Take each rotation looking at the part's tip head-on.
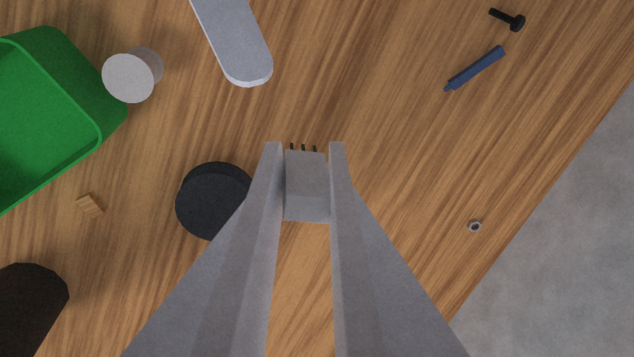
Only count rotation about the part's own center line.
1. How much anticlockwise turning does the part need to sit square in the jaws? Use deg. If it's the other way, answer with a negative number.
-9

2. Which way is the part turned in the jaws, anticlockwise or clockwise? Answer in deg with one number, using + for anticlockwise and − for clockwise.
9
